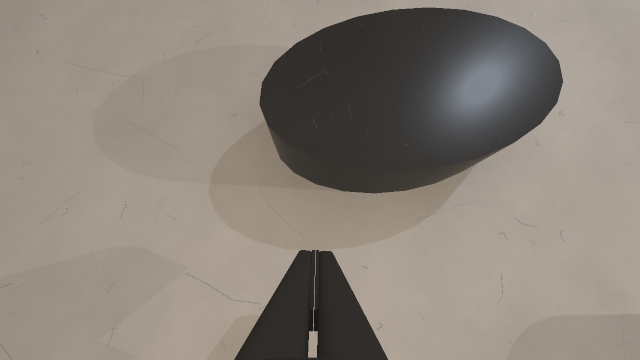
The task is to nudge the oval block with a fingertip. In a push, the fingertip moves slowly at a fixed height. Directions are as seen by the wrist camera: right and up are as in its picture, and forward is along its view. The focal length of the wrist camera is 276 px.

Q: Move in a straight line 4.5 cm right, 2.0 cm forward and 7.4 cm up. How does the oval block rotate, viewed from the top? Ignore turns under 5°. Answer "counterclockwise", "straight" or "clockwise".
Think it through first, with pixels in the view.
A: The push goes from (315, 261) to (413, 88).
In the view, it goes mostly up.
The center of mass is at (399, 106). Projected to the push's height, it's at (408, 91).
The push's line passes through the center of mass.
Pushing up, through the center of mass, slides it with almost no turn.
Answer: straight
